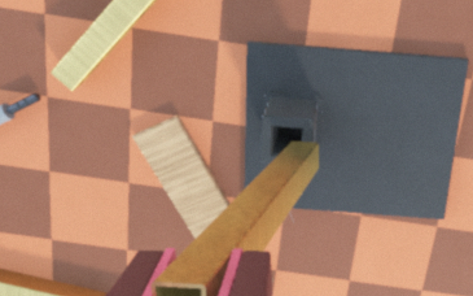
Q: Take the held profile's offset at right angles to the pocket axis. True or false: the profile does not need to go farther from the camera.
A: True
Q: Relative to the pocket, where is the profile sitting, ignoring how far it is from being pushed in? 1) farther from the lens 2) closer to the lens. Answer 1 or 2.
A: 1
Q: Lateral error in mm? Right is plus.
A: 7.1 mm
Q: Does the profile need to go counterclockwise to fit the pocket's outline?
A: No
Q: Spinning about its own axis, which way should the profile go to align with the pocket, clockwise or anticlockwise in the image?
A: It should go clockwise.
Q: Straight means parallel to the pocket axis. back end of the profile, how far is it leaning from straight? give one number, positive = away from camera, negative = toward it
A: -8°
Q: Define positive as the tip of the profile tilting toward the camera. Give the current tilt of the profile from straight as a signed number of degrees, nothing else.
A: -8
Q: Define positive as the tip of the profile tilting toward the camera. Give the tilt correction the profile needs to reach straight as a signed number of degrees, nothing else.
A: 8
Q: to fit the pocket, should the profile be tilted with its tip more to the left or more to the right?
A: left
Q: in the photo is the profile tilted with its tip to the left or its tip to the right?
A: right
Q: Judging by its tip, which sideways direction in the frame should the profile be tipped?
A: Left
